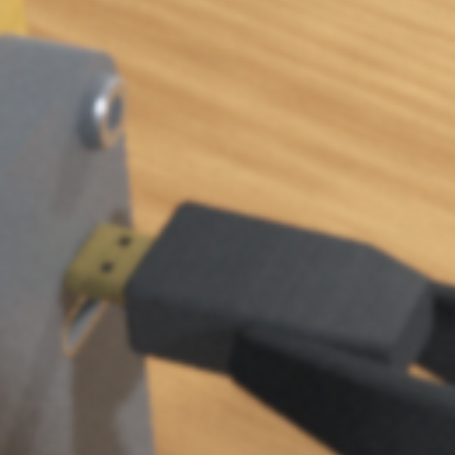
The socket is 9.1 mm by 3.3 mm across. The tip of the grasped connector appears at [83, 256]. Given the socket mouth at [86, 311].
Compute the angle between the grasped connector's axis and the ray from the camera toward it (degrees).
67.1°
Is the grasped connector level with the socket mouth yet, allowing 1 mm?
yes
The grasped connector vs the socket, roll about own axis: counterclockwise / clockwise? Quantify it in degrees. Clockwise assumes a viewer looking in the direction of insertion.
counterclockwise, 0.9°
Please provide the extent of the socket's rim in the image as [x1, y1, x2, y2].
[65, 273, 107, 349]
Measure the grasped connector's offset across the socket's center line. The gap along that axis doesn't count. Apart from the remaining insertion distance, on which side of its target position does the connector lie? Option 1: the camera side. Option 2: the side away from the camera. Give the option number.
1
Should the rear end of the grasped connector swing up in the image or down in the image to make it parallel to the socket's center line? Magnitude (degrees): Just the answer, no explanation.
up, 1.1°
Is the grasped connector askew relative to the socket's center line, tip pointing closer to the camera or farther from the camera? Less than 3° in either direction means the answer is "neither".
neither
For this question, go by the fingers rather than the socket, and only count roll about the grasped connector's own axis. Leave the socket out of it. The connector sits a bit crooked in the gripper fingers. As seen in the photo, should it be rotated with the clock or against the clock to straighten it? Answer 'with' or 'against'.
with
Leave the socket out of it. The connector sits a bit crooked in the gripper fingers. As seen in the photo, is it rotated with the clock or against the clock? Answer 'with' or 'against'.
against
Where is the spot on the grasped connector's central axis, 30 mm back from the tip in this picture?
[404, 336]
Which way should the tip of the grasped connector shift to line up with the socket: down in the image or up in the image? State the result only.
down
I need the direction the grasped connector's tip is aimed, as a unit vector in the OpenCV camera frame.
[-0.91, -0.21, 0.36]
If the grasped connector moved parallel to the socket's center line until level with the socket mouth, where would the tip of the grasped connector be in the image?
[80, 256]
